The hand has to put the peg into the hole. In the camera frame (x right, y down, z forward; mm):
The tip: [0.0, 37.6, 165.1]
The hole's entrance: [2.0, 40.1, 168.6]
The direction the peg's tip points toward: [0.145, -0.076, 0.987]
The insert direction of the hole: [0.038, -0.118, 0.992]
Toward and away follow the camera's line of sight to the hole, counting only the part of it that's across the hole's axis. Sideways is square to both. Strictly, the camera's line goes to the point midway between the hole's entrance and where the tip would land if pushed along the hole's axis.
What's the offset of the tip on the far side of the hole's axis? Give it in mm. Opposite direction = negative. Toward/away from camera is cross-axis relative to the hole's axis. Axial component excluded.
-3
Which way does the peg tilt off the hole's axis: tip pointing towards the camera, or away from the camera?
away
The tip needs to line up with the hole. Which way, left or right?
right
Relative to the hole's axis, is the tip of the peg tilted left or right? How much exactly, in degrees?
6° right
